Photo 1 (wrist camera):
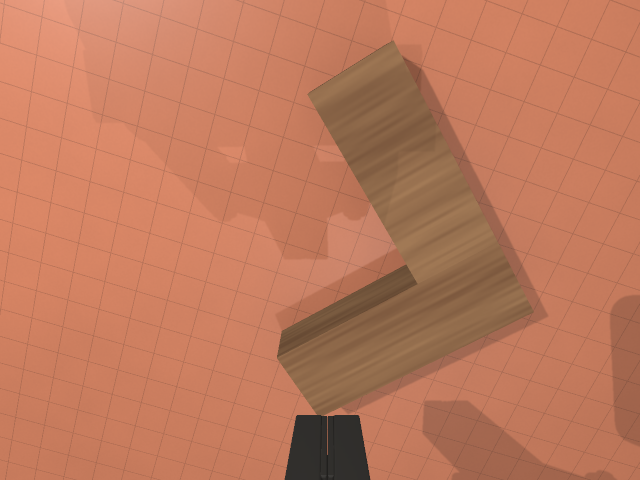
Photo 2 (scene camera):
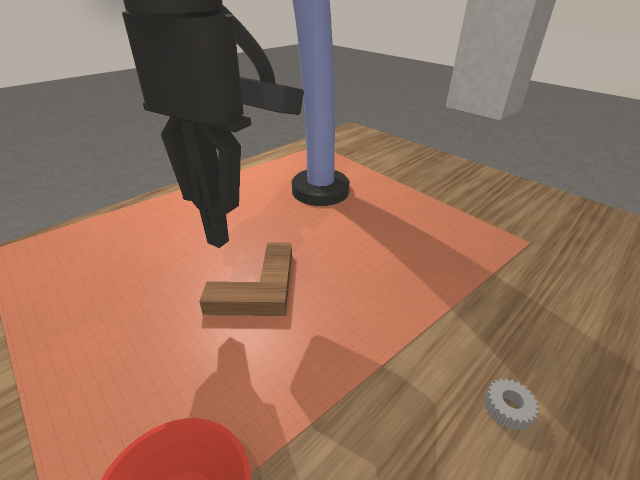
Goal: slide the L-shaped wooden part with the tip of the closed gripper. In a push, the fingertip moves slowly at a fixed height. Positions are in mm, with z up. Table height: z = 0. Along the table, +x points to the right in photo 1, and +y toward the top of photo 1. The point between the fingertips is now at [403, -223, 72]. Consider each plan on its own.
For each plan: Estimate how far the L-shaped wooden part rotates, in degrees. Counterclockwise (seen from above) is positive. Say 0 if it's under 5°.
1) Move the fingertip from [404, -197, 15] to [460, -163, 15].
-32
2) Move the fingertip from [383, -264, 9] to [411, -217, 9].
0
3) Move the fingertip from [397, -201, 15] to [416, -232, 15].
22
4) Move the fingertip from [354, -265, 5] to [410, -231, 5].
11
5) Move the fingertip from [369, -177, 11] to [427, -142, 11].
-28
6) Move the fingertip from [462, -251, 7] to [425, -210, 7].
-15
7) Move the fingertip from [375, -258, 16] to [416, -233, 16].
14
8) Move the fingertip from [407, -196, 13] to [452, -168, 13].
-31
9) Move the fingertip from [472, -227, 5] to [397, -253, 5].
-10
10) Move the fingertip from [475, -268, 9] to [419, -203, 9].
-20
